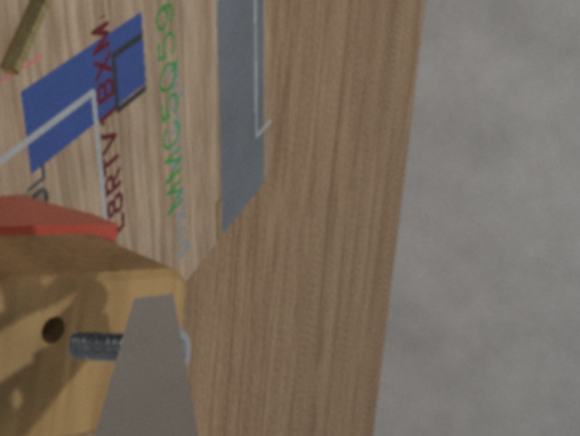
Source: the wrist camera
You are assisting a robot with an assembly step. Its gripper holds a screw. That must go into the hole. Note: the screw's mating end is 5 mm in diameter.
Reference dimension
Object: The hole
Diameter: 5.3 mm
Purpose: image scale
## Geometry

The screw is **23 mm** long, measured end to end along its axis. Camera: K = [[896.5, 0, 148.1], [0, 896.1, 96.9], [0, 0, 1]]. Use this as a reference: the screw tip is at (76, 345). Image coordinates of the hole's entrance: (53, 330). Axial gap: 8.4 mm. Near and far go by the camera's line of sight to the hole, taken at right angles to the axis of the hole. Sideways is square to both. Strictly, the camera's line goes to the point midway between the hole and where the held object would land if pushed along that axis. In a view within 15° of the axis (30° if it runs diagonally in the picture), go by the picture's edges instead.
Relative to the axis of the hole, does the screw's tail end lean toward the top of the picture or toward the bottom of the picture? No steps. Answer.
up
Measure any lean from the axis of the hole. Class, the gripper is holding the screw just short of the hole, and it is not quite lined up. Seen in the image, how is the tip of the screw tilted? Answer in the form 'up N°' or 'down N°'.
down 20°
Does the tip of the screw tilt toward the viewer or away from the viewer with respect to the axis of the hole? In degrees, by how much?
3° toward
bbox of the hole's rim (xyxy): [41, 316, 64, 343]
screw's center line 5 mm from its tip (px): (97, 346)
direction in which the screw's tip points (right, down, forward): [-0.79, 0.13, 0.60]
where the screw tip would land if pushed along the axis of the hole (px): (51, 330)
